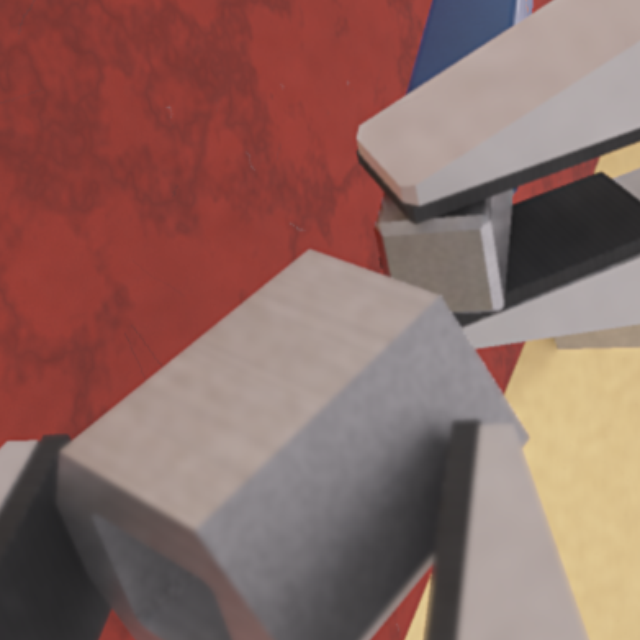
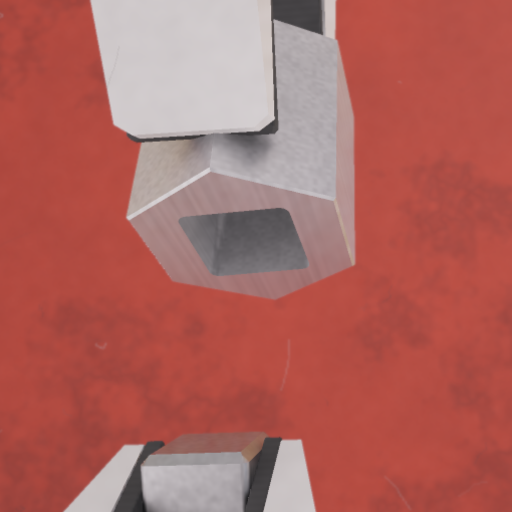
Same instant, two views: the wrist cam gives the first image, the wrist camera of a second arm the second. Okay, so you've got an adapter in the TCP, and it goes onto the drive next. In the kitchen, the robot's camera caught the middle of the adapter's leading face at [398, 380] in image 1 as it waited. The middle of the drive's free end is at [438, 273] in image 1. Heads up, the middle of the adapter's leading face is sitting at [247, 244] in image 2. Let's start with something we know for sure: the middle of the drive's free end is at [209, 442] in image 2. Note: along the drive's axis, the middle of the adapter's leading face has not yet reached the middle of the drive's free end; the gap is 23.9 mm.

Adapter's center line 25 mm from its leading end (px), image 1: [187, 590]
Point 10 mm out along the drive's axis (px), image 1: [428, 331]
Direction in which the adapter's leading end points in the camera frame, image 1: [0.57, -0.49, 0.66]
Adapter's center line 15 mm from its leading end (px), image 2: [255, 151]
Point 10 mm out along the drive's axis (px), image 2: [206, 360]
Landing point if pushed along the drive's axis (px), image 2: [256, 440]
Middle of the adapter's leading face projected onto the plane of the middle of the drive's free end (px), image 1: [427, 230]
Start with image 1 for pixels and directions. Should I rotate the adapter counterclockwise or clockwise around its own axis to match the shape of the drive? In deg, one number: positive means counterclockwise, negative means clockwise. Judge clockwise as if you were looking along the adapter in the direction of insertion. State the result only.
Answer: 1.3
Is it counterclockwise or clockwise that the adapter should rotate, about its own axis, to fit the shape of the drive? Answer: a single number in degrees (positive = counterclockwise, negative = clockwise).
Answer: 1.3
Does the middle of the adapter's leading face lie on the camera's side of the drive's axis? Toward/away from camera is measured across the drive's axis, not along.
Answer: Yes
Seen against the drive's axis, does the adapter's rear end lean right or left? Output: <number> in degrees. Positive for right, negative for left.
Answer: -29.3
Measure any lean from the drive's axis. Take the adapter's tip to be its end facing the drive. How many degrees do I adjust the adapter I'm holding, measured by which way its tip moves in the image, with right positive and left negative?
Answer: -29.3°
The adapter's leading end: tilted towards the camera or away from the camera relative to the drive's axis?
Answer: Towards
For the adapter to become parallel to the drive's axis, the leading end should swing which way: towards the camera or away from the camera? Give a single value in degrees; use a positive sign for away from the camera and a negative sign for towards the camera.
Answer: 12.1
